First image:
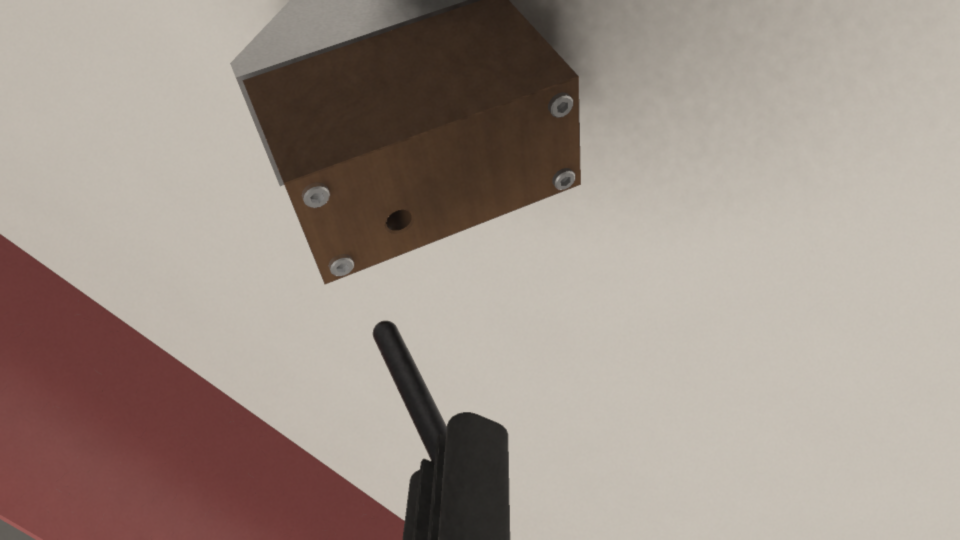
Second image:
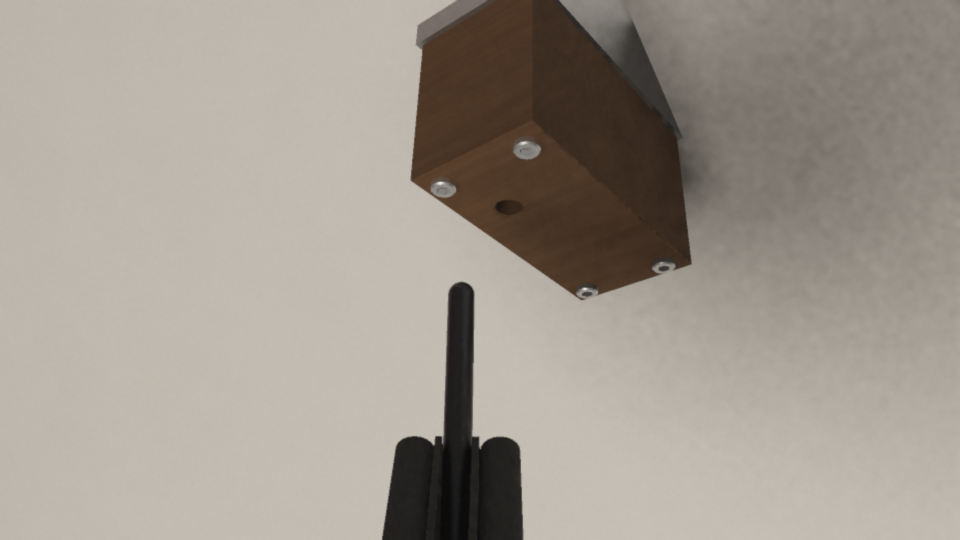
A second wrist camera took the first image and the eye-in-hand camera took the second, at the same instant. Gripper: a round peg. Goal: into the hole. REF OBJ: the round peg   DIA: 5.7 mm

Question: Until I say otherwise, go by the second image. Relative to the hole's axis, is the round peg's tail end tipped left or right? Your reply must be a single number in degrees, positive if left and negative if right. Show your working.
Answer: Tip at (461, 283)
50 mm back along its center line: (455, 522)
If it were straight, that would be at (450, 521)
The difference has a component of 5.7 px right
At about 5.46 px/mm, that's 5.7 / 5.46 = 1.0 mm
Its tail end leans asin(1.0 / 50) = 1° that way, so its tip points left
Final answer: -1
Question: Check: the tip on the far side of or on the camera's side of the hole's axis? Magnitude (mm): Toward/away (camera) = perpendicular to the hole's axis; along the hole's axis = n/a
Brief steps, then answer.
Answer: The second image: tip at (461, 283), hole at (508, 209)
The first image: tip at (381, 324), hole at (399, 221)
Let g be the gap along the axis, d the offset away from the second image's camera, and s the offset to the right in the second image
s ≈ -10.1 mm
In the second image it looks 16.0 mm out along the axis: 0.82 g + 0.57 d + 0.02 s = 16.0
In the first image it looks -14.2 mm across the axis (right is positive): 0.66 d + 0.75 s = -14.2
Solving: g = 26.7 mm, d = -10.0 mm
Final answer: 10.0 mm to the camera's side
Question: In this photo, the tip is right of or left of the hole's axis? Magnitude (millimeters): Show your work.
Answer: Tip at (461, 283), hole at (508, 209)
Gap along the axis ≈ 26.6 mm
Pushed straight in, it lands at (466, 182)
Its miss has a component of 42.9 px left
Scale that way ≈ 4.24 px/mm
Offset = 42.9 / 4.24 = 10.1 mm
Final answer: 10.1 mm left
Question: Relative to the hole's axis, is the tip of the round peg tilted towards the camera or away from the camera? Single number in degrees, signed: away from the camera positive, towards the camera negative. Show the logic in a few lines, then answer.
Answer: If it were straight, the round peg would be seen about 61° from end-on
It's seen about 61° from end-on
Its tail end leans 61 - 61 = 0°
Final answer: 0
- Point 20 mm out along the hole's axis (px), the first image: (428, 276)
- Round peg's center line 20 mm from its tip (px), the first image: (414, 391)
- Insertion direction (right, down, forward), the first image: [-0.40, -0.67, 0.63]
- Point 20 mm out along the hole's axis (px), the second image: (507, 281)
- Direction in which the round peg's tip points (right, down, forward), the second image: [0.01, -0.87, 0.49]
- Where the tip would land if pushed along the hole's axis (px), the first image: (346, 246)
